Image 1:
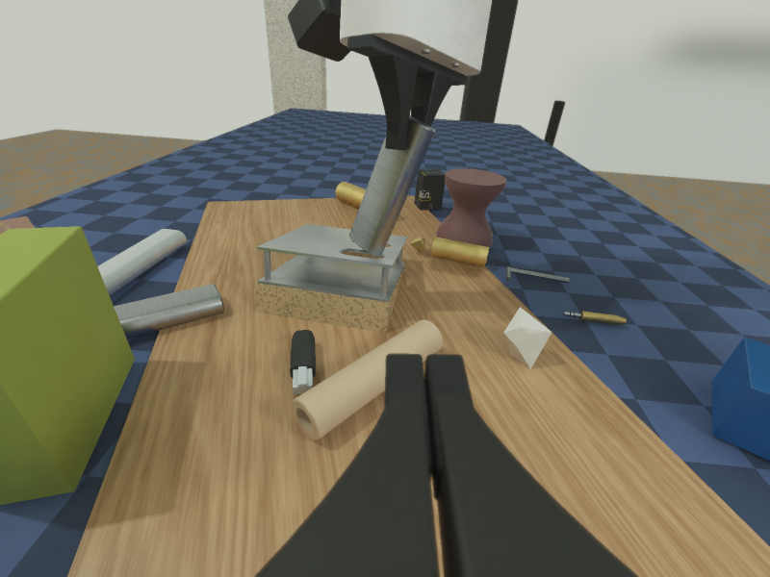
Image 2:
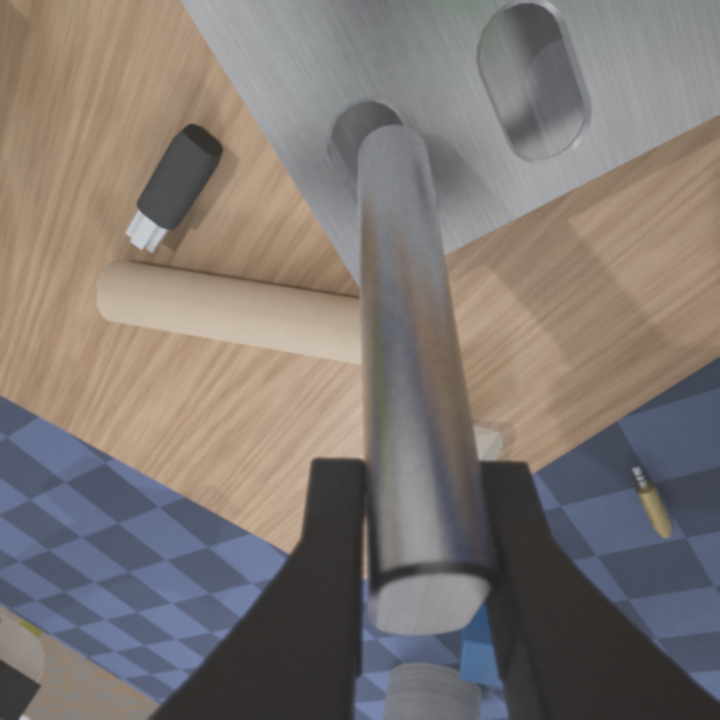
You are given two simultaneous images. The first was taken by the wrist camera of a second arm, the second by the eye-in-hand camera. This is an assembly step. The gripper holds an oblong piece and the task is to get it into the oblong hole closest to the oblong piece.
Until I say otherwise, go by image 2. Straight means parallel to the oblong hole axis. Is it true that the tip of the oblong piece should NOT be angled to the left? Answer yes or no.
yes
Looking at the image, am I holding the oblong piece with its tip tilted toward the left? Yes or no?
Yes
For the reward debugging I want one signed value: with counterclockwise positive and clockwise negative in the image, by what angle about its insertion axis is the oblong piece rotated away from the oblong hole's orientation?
-30°
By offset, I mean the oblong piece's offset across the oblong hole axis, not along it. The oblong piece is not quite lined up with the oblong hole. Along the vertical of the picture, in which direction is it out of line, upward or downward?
Downward
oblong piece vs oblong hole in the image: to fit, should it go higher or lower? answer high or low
high
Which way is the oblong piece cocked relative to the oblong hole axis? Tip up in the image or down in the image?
up
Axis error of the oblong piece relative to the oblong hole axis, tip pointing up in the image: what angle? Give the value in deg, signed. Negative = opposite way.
20
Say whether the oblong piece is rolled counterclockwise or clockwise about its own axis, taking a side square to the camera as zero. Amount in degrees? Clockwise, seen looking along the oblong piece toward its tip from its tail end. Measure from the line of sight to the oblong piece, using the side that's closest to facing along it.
clockwise, 7°
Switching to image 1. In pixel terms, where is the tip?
(365, 245)
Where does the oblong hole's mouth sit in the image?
(362, 253)
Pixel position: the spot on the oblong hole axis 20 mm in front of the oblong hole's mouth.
(364, 228)
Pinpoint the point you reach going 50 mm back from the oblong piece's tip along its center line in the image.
(388, 186)
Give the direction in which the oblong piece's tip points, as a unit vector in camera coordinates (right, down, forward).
[-0.37, 0.79, 0.49]
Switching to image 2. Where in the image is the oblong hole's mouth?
(384, 173)
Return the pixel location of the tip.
(390, 185)
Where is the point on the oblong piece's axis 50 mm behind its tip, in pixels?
(404, 342)
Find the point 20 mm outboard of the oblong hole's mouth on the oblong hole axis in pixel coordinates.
(387, 195)
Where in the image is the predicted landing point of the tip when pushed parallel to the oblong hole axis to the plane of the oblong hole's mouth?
(389, 178)
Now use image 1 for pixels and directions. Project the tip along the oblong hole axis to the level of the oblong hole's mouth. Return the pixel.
(364, 253)
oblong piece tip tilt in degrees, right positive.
-16
